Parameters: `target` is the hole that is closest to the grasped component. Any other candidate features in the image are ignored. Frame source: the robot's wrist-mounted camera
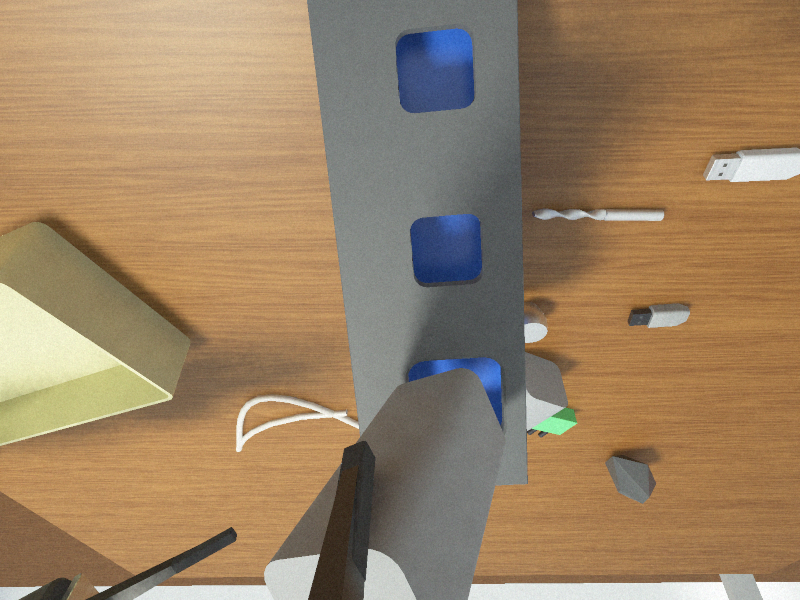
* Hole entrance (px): (456, 403)
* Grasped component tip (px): (447, 419)
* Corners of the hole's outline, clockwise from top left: (406, 363), (502, 357), (505, 442), (413, 446)
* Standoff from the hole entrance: 13.4 mm
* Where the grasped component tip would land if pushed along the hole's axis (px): (446, 403)

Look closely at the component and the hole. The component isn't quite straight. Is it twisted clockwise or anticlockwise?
anticlockwise

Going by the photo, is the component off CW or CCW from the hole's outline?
It's off 19.7° CCW.

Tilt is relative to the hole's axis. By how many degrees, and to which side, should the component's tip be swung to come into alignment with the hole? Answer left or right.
16.0 degrees, left

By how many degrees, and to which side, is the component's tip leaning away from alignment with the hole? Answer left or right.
16.0 degrees, right
